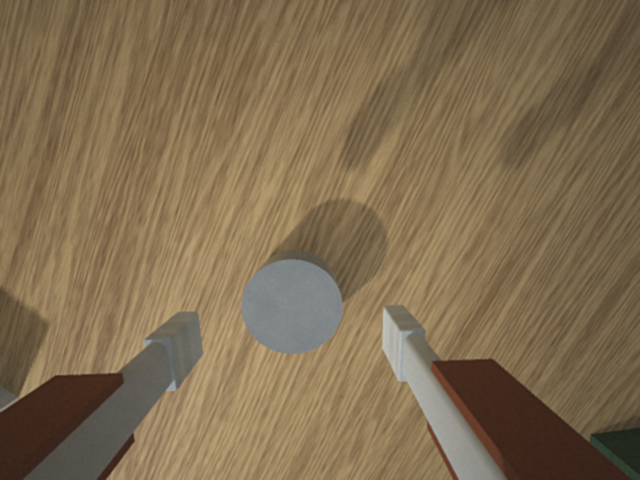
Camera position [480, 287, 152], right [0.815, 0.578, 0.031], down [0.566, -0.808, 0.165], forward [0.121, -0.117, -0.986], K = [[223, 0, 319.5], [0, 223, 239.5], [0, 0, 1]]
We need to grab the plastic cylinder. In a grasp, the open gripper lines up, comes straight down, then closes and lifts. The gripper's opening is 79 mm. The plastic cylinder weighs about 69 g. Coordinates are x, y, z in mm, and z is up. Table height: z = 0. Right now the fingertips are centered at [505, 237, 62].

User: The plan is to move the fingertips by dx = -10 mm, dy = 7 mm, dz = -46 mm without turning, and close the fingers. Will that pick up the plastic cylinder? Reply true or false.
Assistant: true
